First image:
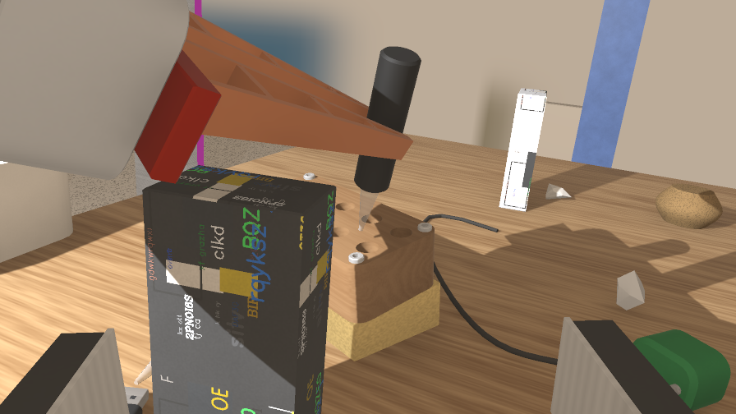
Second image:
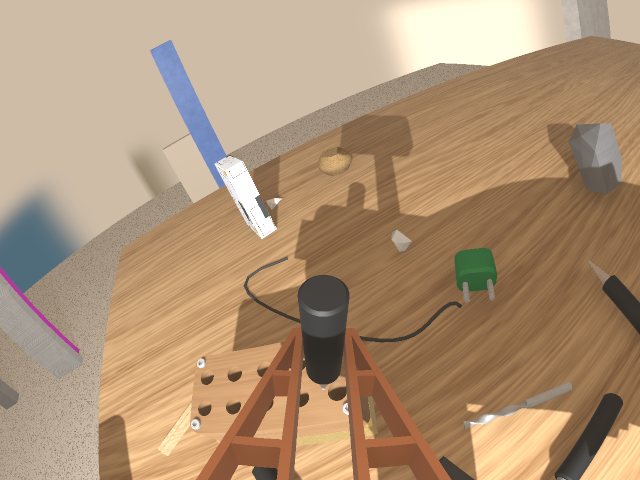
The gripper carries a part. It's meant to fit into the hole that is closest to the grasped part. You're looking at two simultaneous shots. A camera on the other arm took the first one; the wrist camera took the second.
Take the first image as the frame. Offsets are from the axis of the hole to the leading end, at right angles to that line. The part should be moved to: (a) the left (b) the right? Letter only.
b
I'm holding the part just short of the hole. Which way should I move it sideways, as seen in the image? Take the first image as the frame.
Right.
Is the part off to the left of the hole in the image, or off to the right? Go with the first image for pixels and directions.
It's off to the left.
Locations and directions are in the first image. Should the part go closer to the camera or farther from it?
Closer
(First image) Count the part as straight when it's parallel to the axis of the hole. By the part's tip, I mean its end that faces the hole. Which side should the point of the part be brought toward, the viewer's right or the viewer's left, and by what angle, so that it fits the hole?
The viewer's right, 12°
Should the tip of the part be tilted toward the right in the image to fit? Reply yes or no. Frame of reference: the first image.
yes
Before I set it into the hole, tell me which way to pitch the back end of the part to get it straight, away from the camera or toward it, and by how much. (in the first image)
Away from the camera by 14°
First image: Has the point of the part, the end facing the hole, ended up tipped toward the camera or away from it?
Away from it
